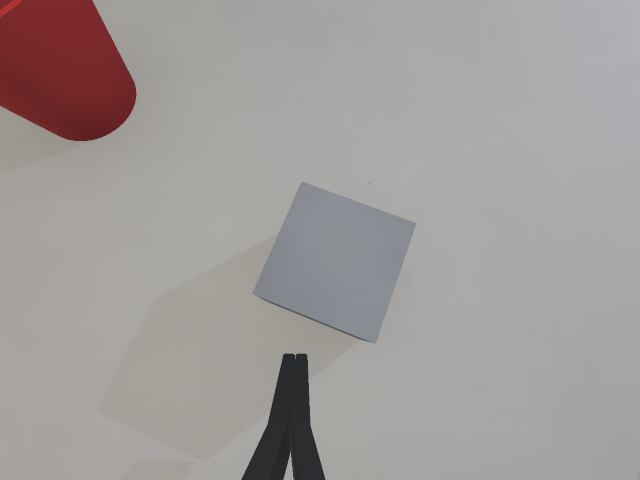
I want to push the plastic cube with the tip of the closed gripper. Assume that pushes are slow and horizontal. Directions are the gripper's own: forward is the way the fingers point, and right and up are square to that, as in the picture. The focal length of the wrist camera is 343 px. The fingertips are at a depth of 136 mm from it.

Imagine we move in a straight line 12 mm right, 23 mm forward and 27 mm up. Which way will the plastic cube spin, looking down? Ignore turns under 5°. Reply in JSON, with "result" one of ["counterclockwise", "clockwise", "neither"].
{"result": "neither"}

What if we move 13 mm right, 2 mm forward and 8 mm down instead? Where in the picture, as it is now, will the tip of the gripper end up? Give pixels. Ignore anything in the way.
(328, 379)

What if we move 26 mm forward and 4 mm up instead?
(299, 319)

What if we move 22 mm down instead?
(297, 408)

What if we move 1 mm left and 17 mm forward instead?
(297, 339)

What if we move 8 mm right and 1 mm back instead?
(315, 372)

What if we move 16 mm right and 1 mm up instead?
(336, 367)
